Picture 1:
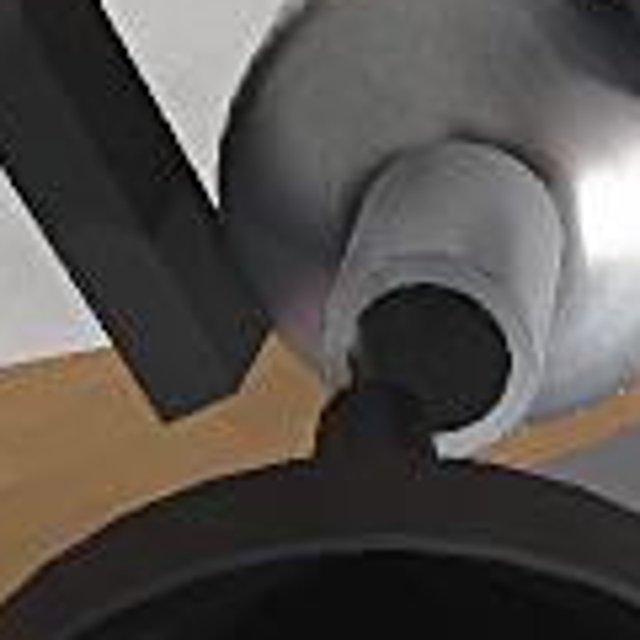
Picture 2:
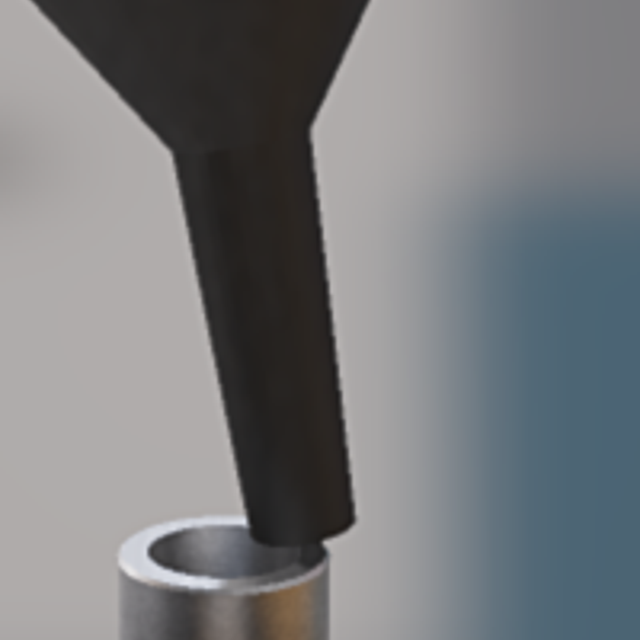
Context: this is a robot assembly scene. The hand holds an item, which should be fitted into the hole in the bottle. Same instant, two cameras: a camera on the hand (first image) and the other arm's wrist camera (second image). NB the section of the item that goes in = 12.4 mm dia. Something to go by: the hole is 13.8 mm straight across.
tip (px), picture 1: (374, 434)
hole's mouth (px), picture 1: (428, 359)
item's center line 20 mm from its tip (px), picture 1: (376, 539)
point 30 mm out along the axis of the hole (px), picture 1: (382, 542)
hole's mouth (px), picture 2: (224, 550)
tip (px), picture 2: (302, 526)
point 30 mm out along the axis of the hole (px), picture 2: (224, 216)
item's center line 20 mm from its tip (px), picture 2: (268, 315)
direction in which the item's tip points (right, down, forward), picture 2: [0.16, 0.97, 0.18]
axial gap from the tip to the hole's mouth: 0.9 mm
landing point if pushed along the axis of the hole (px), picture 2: (302, 535)
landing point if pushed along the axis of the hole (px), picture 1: (375, 429)

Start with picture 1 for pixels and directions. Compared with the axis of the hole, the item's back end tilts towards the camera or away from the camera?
towards

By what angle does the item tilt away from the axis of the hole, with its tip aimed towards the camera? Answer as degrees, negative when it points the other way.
-6

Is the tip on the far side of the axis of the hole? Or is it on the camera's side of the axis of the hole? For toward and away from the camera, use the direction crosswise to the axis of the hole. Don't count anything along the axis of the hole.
far side

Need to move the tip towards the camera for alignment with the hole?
yes

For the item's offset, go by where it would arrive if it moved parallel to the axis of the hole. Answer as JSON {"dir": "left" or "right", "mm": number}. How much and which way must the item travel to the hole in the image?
{"dir": "right", "mm": 2.7}

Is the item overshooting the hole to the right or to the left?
left

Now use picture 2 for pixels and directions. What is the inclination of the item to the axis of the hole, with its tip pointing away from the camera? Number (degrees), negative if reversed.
0

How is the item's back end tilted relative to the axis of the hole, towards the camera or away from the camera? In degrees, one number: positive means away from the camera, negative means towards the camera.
0
